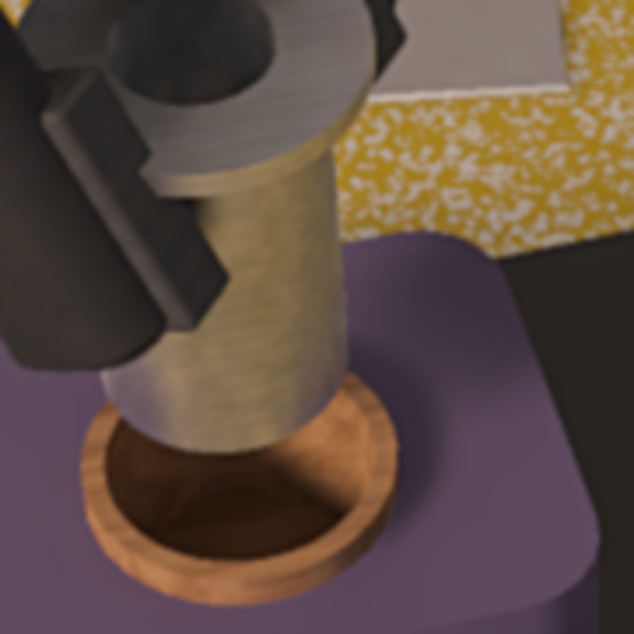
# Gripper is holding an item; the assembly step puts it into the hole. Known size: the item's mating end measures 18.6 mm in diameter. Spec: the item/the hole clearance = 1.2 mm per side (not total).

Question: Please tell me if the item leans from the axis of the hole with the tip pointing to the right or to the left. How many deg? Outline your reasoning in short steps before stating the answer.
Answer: Tip at (224, 358)
30 mm back along its center line: (194, 65)
If it were straight, that would be at (194, 65)
The difference has a component of 0.0 px to the right
At about 14.45 px/mm, that's 0.0 / 14.45 = 0.0 mm
Its back end leans asin(0.0 / 30) = 0° that way
=> 0°
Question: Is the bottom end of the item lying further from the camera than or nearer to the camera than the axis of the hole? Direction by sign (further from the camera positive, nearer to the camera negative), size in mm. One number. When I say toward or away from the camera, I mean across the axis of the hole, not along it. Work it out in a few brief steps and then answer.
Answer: Tip at (224, 358), hole at (239, 458)
Gap along the axis ≈ 11.9 mm
Pushed straight in, it lands at (235, 462)
Its miss has a component of 4.0 px nearer to the camera
Scale that way ≈ 9.72 px/mm
Offset = 4.0 / 9.72 = 0.4 mm
=> -0.4
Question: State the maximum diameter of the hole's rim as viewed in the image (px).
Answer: 271
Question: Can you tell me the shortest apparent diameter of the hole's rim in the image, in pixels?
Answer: 202
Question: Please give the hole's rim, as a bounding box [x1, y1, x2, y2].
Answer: [104, 359, 373, 562]
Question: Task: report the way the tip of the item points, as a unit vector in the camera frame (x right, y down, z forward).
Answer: [0.01, 0.61, 0.79]
